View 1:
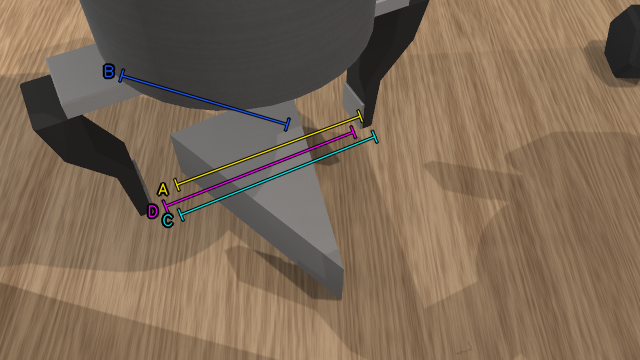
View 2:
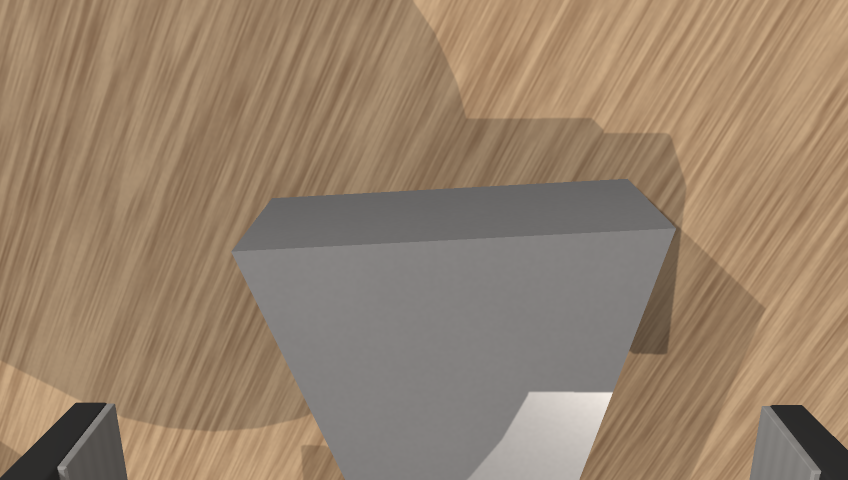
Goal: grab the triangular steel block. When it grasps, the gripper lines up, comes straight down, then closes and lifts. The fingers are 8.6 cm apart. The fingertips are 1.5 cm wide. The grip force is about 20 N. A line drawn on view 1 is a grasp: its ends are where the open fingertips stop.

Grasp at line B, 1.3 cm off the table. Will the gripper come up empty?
Yes
